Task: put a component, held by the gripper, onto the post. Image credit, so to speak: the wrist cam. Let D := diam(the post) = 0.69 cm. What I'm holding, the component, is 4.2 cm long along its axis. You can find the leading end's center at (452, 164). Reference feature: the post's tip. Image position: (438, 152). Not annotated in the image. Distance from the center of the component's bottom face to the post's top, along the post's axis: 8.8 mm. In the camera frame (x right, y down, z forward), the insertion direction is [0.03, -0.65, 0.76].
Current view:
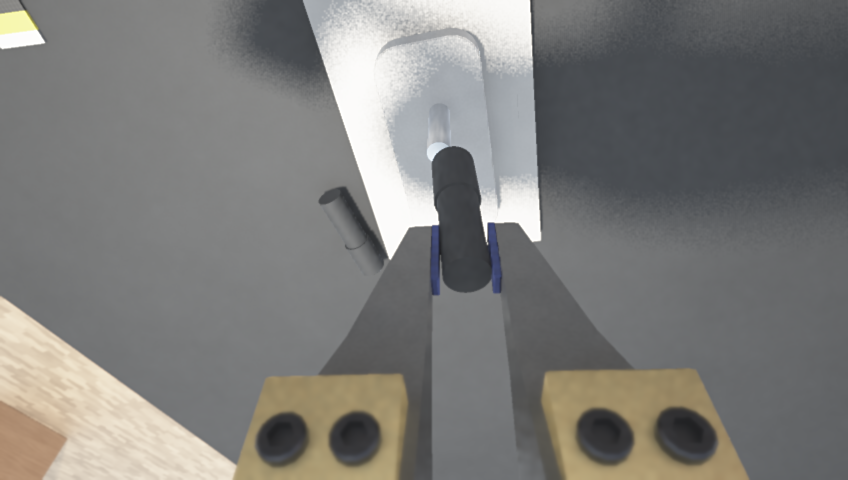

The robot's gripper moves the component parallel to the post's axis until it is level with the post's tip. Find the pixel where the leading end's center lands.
(452, 148)
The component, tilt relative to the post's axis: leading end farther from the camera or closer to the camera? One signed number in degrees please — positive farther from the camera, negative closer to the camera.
0.1
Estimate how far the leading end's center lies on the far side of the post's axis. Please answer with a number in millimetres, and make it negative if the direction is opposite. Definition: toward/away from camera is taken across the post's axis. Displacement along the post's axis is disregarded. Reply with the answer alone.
-1.4
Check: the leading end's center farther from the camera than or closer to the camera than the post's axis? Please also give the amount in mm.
1.4 mm closer
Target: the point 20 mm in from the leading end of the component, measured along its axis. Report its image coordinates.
(458, 208)
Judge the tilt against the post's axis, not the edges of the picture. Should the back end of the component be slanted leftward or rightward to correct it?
It should be slanted leftward.
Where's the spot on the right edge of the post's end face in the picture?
(450, 152)
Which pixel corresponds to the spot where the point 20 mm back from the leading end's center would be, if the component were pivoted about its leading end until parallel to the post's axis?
(454, 208)
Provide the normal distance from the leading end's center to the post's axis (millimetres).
4.0
